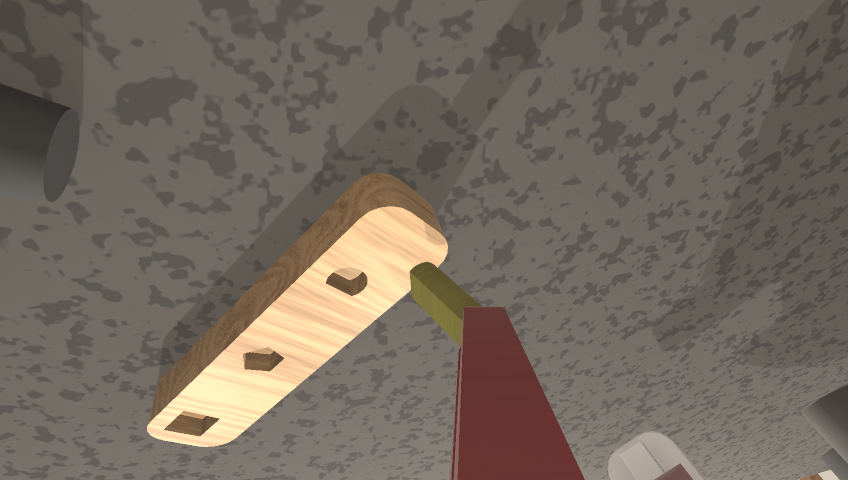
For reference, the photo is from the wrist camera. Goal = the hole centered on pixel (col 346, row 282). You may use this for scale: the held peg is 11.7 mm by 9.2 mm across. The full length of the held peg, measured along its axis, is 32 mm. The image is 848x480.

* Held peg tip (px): x=420, y=280
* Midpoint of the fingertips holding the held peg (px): x=478, y=331
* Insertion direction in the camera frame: [-0.24, -0.63, 0.74]
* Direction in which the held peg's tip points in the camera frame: [-0.55, -0.45, 0.70]
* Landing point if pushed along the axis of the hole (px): x=414, y=262

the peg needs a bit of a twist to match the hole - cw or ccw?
ccw

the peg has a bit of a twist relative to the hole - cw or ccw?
cw

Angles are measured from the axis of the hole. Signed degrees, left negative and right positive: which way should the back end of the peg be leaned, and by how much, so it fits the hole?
-21°

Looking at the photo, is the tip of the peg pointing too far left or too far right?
It's pointing too far left.

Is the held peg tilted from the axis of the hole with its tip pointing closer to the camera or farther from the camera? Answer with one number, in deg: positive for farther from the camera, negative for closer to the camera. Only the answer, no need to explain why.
5

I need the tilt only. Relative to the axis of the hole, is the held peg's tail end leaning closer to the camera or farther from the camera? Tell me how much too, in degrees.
5 degrees closer

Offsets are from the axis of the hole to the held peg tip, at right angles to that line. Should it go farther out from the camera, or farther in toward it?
Farther out from the camera, 1.6 mm.

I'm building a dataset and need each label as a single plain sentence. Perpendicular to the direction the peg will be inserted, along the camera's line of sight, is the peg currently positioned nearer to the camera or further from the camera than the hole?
It is positioned nearer to the camera.
